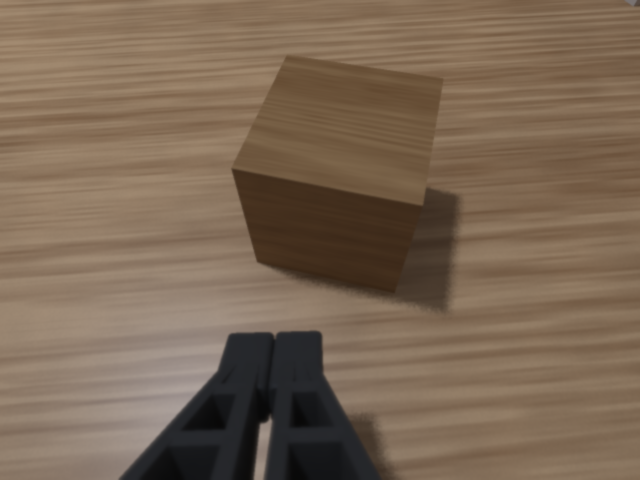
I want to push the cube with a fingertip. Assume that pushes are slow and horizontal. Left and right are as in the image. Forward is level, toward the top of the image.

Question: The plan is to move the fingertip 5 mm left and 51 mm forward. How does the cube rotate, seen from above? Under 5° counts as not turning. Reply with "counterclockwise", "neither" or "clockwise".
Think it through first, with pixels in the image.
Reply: The push goes from (276, 348) to (267, 173).
In the image, it goes mostly up.
The center of mass is at (342, 177). Projected to the push's height, it's at (344, 135).
The push's line passes left of the center of mass.
Pushing up, left of the center of mass, turns it clockwise.
Answer: clockwise
